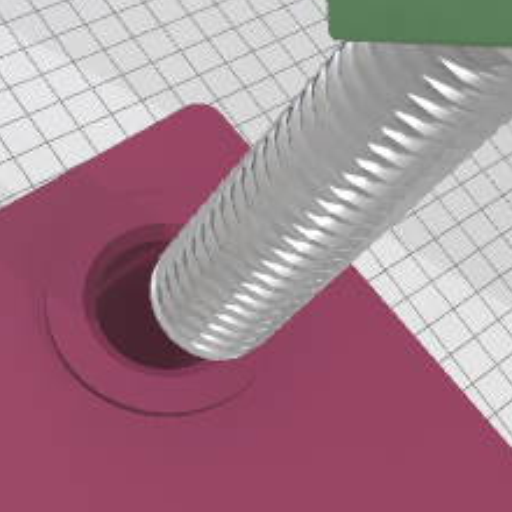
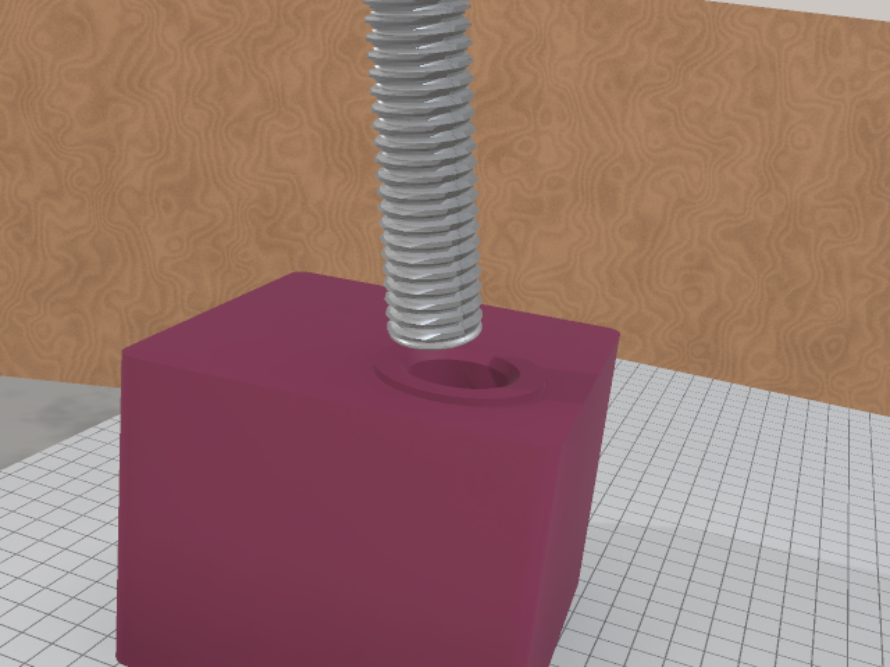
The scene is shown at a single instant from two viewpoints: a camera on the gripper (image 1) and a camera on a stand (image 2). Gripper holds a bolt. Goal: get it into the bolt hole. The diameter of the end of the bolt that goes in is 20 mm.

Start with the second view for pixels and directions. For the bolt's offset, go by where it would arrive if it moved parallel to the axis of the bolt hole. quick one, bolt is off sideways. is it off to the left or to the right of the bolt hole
to the left
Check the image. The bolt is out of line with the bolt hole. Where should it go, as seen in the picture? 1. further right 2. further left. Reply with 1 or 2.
1
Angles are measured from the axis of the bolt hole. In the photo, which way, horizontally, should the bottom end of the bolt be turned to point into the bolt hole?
Left
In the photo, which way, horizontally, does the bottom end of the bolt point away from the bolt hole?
Right
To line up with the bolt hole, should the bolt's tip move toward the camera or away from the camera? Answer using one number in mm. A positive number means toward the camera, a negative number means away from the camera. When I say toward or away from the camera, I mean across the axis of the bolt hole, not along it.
-0.3
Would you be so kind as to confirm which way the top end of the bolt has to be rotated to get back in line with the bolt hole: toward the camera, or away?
Away
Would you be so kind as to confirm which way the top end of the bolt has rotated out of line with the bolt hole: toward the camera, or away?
Toward
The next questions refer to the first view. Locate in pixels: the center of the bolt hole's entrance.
(169, 297)
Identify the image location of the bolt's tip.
(211, 299)
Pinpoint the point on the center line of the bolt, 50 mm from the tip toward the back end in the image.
(379, 125)
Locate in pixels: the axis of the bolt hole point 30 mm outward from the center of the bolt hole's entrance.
(208, 203)
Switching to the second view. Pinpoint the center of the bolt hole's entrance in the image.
(459, 367)
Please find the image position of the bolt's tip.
(435, 331)
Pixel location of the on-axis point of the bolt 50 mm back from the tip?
(421, 86)
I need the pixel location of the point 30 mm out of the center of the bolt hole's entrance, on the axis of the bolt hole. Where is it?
(476, 226)
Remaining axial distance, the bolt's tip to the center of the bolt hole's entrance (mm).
7.2 mm
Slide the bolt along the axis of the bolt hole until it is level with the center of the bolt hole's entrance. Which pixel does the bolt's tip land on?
(431, 364)
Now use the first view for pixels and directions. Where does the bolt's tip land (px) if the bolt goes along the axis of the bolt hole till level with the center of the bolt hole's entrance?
(201, 319)
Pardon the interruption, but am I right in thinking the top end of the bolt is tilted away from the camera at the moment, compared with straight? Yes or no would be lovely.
Yes
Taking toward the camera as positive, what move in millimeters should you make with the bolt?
-1.2 mm
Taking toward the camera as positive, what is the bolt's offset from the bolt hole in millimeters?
1.2 mm
